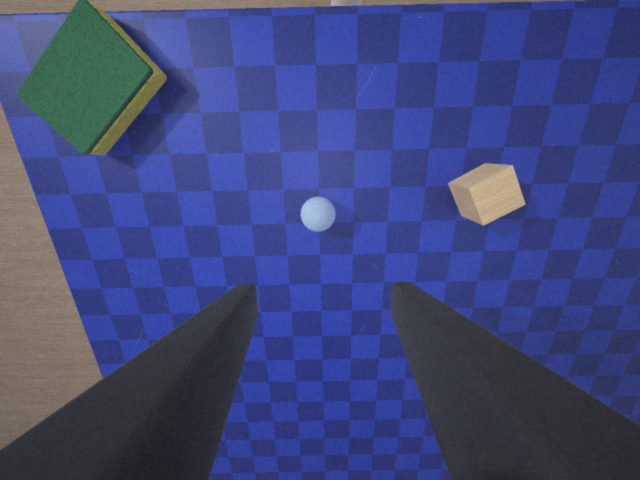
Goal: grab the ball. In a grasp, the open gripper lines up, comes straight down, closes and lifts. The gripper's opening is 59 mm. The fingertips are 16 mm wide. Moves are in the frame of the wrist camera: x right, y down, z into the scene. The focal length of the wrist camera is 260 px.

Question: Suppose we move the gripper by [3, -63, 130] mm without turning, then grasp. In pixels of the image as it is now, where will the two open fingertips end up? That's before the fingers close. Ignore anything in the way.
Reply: [293, 201] and [356, 200]

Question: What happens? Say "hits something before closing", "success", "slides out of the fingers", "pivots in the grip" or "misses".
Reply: misses
